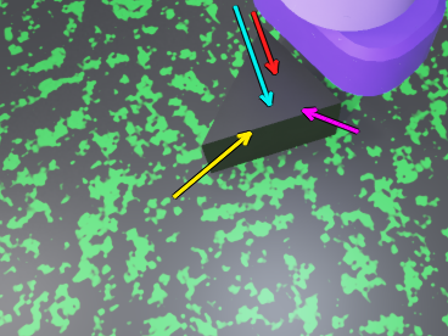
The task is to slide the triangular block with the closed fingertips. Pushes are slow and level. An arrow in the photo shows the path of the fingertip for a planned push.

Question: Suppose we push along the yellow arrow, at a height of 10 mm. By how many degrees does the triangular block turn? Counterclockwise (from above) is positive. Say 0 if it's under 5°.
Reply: 0
